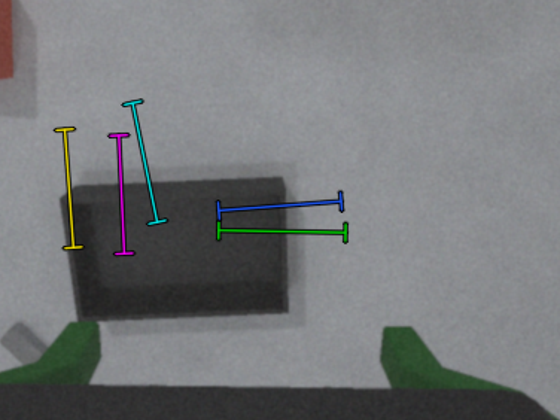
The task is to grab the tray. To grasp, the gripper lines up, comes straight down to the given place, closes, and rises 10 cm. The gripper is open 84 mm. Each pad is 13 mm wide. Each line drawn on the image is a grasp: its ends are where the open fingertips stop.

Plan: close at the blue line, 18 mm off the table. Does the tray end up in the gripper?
Yes.
